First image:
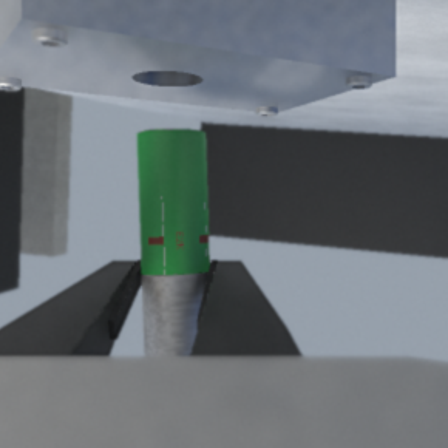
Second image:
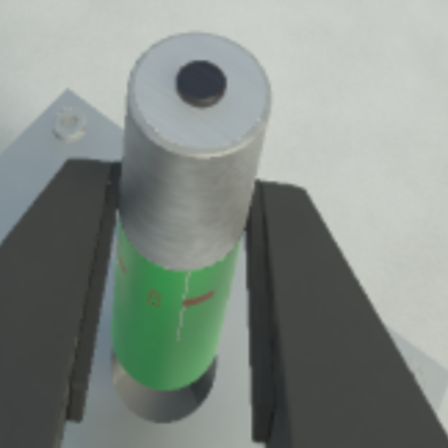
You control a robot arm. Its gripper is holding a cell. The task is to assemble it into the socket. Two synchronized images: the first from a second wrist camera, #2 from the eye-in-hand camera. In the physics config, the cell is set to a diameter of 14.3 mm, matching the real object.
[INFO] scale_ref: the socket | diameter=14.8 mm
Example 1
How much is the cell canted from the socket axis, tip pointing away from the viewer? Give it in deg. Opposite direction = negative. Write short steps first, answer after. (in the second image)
If it were straight, the cell would be seen about 22° from end-on
It's seen about 23° from end-on
Its tail end leans 23 - 22 = 1° away from the viewer, so its tip points toward the viewer
So: -1
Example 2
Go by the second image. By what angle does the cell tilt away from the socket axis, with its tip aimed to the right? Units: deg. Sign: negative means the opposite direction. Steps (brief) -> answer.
Tip at (165, 327)
50 mm back along its center line: (200, 87)
If it were straight, that would be at (215, 100)
The difference has a component of 17.4 px to the left
At about 10.31 px/mm, that's 17.4 / 10.31 = 1.7 mm
Its tail end leans asin(1.7 / 50) = 2° that way, so its tip points to the right
So: +2
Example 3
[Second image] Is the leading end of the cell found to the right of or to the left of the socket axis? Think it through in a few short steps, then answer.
Tip at (165, 327), socket at (164, 359)
Gap along the axis ≈ 11.2 mm
Pushed straight in, it lands at (158, 363)
Its miss has a component of 5.2 px to the left
Scale that way ≈ 7.24 px/mm
Offset = 5.2 / 7.24 = 0.7 mm
So: left
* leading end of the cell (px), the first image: (171, 132)
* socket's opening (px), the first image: (167, 79)
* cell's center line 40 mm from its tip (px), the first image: (177, 323)
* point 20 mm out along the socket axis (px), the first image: (167, 174)
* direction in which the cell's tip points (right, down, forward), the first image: [-0.03, -1.00, -0.02]
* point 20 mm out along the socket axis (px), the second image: (179, 292)
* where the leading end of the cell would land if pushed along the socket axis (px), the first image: (171, 78)
